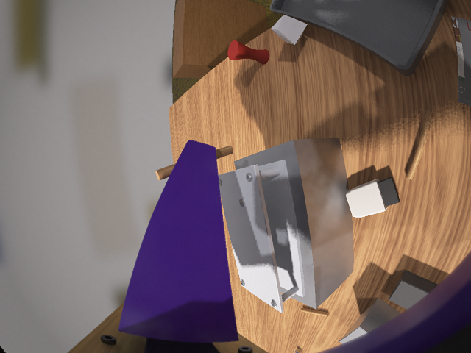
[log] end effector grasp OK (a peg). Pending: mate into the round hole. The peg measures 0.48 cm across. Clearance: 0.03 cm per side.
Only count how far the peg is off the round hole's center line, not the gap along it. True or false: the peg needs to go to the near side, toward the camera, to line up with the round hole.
False

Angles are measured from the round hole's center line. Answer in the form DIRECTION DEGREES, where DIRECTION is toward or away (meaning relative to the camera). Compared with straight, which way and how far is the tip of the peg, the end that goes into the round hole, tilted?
away 5

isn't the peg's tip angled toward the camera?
no

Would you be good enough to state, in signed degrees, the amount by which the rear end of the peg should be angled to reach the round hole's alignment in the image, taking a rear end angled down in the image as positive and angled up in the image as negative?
-11°

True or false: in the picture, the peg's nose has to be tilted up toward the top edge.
False

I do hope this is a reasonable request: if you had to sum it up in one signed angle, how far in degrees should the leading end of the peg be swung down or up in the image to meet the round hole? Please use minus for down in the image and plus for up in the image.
-11°

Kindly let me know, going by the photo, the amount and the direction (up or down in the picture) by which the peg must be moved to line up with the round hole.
Down, 31 mm
